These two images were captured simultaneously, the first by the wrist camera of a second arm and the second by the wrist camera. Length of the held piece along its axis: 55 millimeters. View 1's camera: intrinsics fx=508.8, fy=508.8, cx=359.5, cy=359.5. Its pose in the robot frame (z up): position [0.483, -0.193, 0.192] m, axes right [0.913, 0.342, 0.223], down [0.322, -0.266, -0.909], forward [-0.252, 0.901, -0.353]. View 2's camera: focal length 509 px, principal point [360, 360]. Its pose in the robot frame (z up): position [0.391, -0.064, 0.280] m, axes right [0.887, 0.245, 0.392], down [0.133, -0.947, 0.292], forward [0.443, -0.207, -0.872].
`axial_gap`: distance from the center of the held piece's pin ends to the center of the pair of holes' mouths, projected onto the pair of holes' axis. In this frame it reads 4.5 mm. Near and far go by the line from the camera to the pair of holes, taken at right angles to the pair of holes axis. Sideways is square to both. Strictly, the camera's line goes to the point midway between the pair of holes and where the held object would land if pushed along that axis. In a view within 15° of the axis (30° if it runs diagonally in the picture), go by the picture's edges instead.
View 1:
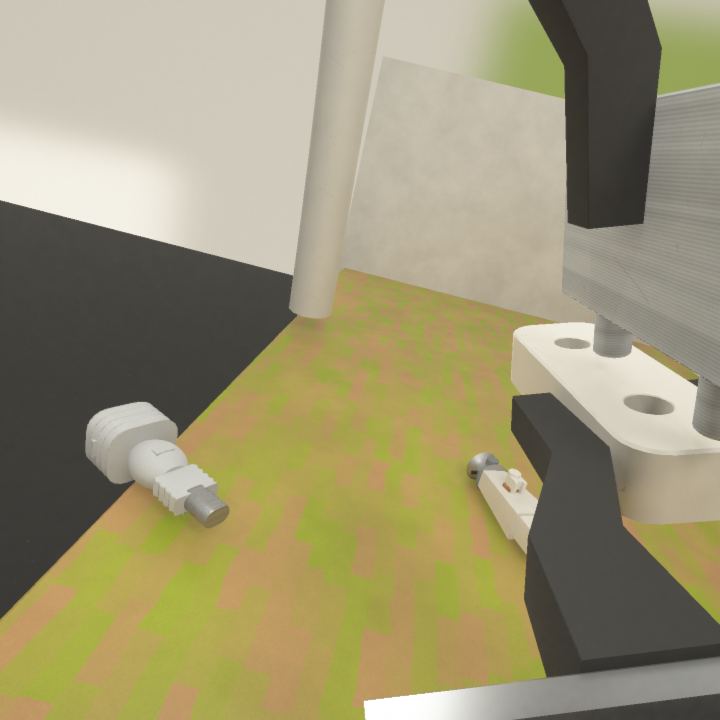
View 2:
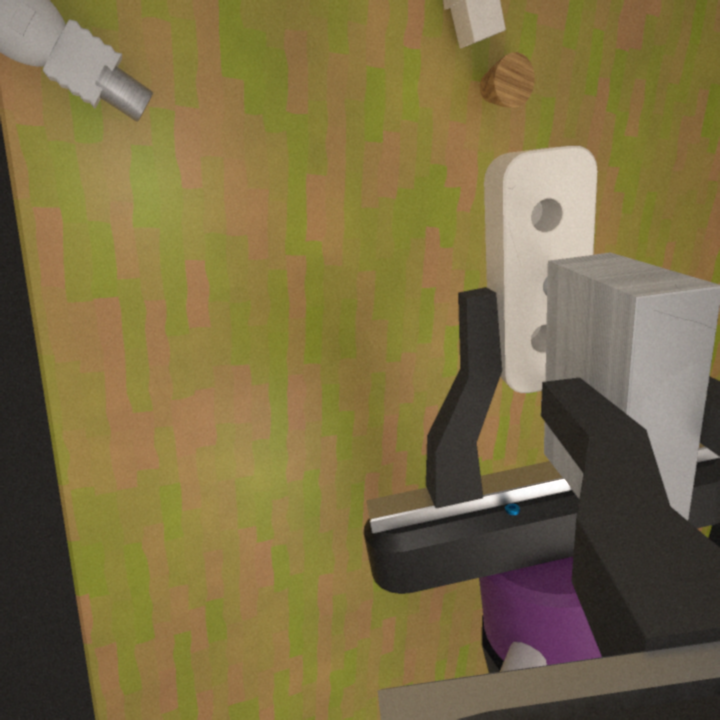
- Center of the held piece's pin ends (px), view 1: [656, 385]
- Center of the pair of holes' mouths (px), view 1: [605, 368]
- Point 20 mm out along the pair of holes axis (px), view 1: [615, 290]
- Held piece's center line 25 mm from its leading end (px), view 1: [671, 266]
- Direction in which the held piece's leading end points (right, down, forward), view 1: [0.11, 0.92, 0.37]
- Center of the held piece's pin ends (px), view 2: [554, 344]
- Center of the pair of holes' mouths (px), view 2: [546, 279]
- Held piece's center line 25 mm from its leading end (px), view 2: [594, 375]
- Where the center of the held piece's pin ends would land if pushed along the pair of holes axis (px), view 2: [547, 340]
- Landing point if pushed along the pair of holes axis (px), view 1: [653, 404]
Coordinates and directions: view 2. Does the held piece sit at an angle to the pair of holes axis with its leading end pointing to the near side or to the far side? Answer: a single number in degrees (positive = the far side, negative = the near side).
2
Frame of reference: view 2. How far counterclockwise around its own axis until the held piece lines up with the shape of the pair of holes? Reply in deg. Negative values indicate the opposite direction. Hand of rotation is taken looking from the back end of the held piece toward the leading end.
0
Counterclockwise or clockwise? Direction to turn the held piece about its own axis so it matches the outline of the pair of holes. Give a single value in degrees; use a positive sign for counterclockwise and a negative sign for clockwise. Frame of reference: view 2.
0
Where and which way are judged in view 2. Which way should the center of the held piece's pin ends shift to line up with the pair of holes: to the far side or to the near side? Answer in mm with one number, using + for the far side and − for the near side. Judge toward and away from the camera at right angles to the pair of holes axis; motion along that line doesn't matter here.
-12.0
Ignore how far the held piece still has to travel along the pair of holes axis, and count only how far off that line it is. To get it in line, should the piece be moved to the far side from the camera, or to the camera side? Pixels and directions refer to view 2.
To the camera side, 12.0 mm.
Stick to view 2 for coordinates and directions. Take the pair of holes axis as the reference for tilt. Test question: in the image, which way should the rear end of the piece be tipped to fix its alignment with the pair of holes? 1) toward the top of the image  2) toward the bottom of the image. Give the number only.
1
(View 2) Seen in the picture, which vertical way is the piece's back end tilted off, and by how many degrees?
Down, 2°
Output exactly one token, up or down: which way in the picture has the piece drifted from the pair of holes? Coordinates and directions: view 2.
down
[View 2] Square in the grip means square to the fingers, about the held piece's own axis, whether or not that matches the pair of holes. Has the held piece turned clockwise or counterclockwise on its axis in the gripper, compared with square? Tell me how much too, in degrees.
1° counterclockwise
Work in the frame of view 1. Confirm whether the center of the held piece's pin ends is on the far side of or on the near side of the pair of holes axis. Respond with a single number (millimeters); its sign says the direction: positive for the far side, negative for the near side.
-16.6
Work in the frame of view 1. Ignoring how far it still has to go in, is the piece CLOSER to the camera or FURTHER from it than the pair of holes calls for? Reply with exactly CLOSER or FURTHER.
CLOSER
